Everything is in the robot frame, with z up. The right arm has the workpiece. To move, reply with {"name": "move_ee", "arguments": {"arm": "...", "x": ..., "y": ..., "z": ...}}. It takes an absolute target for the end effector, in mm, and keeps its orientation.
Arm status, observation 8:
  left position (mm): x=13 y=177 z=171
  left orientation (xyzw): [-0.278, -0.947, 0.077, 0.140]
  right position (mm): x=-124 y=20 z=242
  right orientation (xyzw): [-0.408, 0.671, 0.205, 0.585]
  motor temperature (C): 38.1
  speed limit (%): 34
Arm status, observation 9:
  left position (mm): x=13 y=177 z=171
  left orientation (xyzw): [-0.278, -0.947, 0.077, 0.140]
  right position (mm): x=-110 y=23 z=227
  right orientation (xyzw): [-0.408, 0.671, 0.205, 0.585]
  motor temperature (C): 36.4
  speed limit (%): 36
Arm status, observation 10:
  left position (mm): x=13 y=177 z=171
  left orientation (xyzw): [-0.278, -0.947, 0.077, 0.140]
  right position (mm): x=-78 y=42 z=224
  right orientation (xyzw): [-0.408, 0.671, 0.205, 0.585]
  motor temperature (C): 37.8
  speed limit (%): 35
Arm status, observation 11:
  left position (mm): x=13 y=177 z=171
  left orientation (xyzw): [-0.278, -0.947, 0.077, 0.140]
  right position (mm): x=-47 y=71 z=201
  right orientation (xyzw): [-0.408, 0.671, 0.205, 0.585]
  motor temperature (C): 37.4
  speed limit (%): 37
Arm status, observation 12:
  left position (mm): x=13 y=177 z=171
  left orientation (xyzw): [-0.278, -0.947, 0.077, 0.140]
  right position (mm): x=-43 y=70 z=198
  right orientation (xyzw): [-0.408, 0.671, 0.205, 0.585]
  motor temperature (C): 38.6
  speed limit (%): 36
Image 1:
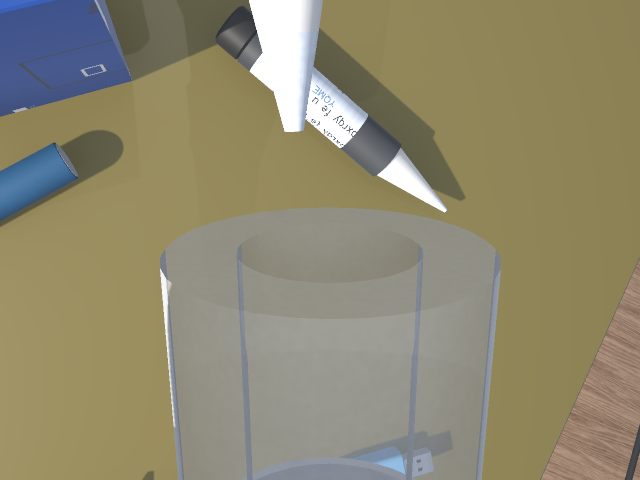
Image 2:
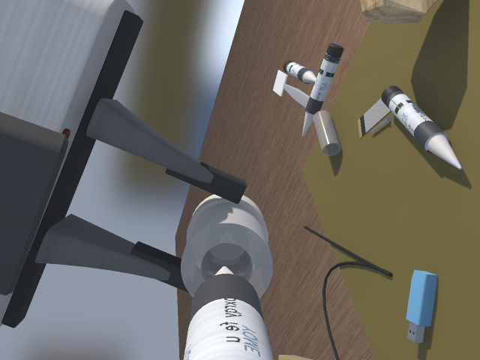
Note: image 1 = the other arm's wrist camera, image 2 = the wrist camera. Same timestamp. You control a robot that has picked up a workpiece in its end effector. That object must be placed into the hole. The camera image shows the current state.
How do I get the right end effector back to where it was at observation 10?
{"name": "move_ee", "arguments": {"arm": "right", "x": -78, "y": 42, "z": 224}}
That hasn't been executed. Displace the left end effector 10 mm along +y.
{"name": "move_ee", "arguments": {"arm": "left", "x": 13, "y": 187, "z": 171}}
